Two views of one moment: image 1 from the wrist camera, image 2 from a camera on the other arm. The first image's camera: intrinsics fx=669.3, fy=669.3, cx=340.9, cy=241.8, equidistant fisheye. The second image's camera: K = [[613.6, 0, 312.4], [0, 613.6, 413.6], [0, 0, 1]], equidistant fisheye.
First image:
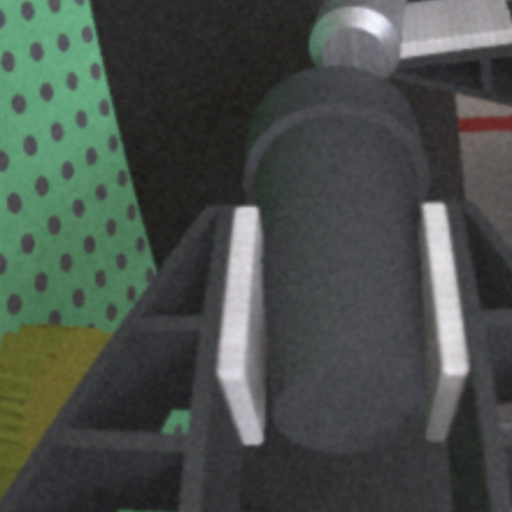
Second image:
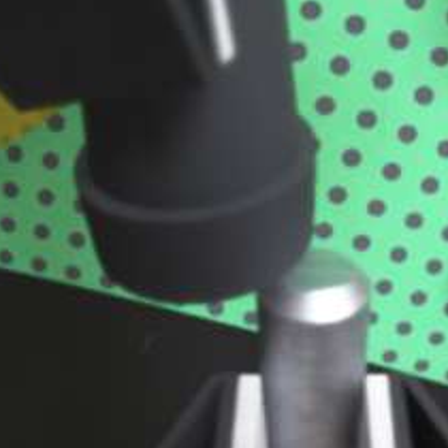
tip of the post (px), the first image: [353, 55]
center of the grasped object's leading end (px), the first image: [333, 140]
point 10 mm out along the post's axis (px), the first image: [345, 94]
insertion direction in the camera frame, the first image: [0.12, -0.70, 0.71]
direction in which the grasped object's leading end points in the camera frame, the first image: [-0.04, -0.66, 0.75]
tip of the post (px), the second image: [313, 268]
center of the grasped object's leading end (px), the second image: [203, 227]
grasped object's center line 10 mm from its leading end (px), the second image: [194, 151]
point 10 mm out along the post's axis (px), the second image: [314, 182]
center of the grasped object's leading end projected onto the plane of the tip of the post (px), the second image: [205, 243]
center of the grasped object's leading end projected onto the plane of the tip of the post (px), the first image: [335, 132]

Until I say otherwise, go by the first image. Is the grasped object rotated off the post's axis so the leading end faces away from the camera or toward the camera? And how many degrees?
5° away

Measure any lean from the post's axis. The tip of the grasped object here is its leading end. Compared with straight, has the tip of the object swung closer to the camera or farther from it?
farther

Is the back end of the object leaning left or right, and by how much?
Right, 8°

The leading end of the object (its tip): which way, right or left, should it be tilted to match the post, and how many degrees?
Right, 8°

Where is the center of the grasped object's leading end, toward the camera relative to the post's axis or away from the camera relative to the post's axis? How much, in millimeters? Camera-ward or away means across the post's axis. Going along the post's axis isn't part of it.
13.1 mm away

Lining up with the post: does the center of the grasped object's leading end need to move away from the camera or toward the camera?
toward

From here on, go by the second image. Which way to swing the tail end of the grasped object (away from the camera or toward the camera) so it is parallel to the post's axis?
away
